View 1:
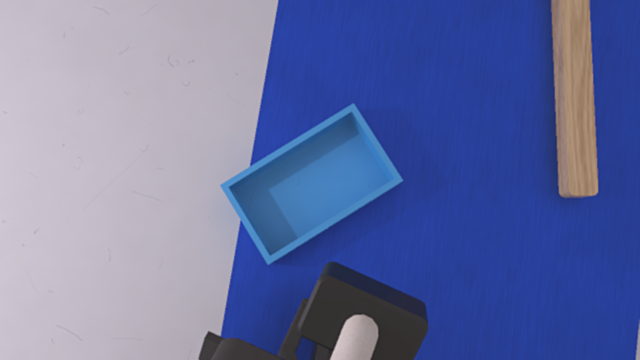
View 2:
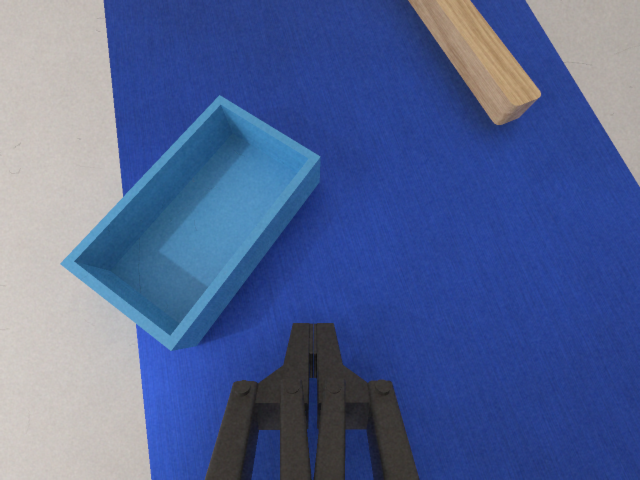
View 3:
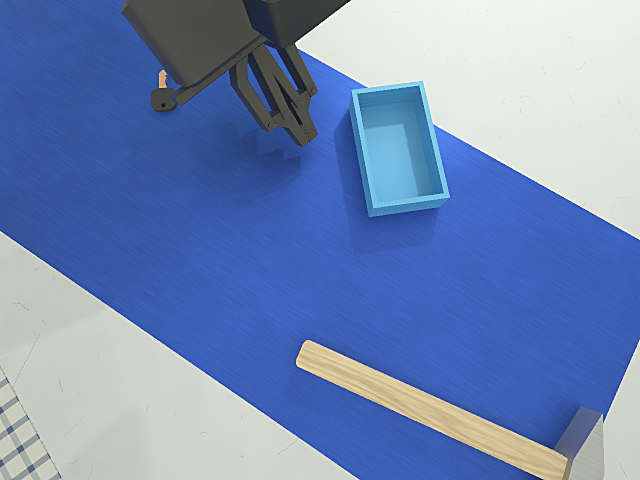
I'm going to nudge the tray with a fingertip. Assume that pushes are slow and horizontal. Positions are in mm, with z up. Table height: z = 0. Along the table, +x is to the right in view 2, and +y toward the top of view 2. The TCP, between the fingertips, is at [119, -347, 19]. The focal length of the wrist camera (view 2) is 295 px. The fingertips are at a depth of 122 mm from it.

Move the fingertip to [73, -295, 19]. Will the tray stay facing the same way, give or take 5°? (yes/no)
yes

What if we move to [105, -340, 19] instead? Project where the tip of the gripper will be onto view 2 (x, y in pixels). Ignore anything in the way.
[279, 318]

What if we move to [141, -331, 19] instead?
[365, 297]

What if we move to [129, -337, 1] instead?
[333, 313]

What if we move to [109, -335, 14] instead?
[291, 306]
